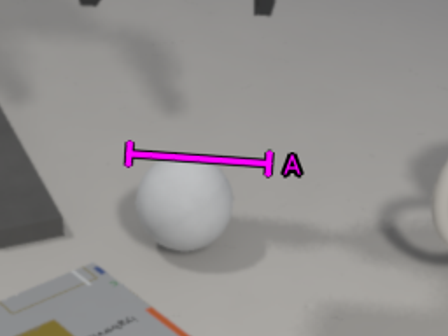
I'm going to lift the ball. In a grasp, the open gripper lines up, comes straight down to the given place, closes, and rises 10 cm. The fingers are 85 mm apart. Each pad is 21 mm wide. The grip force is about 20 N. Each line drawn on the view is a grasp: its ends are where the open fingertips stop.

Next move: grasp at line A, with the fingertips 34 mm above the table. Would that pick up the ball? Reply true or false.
false
